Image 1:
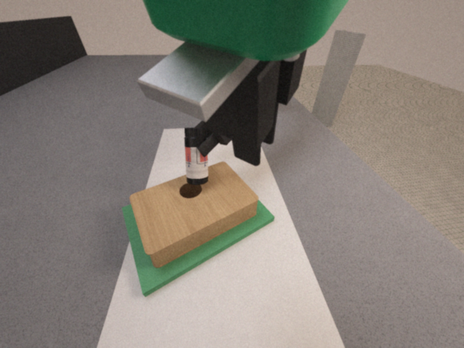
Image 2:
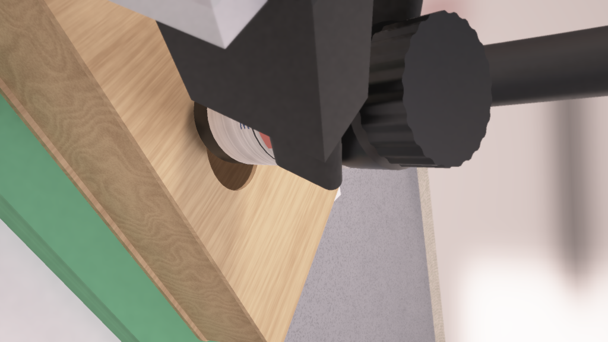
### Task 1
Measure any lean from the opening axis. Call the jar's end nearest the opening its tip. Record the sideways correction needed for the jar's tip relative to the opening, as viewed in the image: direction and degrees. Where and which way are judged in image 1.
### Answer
Right, 6.8°

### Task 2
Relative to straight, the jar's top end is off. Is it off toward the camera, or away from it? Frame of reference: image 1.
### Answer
away

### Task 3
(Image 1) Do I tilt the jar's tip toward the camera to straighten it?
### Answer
No.

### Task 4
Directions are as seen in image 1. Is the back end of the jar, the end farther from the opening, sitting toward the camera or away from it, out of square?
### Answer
Away from it

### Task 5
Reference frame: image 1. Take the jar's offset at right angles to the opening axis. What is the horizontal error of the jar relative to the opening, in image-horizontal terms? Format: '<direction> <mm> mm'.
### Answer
right 12.8 mm

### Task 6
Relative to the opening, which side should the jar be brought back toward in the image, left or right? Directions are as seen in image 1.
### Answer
Left

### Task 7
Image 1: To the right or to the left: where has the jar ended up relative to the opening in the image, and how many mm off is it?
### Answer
To the right, 12.8 mm

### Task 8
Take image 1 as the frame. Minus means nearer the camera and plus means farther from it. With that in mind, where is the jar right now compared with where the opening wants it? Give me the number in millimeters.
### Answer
+6.5 mm

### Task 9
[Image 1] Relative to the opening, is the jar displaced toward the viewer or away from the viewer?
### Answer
Away from the viewer
